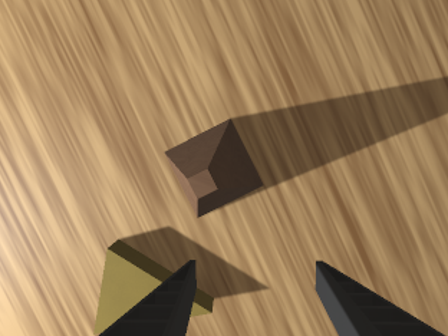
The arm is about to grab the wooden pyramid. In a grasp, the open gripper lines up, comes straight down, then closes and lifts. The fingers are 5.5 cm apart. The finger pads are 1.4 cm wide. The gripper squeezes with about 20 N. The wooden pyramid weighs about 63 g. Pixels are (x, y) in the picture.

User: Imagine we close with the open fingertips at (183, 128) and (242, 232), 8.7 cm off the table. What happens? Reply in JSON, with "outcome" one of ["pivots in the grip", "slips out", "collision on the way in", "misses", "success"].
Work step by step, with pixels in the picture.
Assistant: Way in: clear.
The fingers overlap it by 0.3 cm from their tips.
Width at the pads: 1.1 cm
Once gripped, the pads press on it about 15° from head-on.
Weight: about 63 g
Center of mass: (211, 172), 0.2 cm horizontally from the middle of where it's gripped
The pads can hold that.
Answer: {"outcome": "success"}
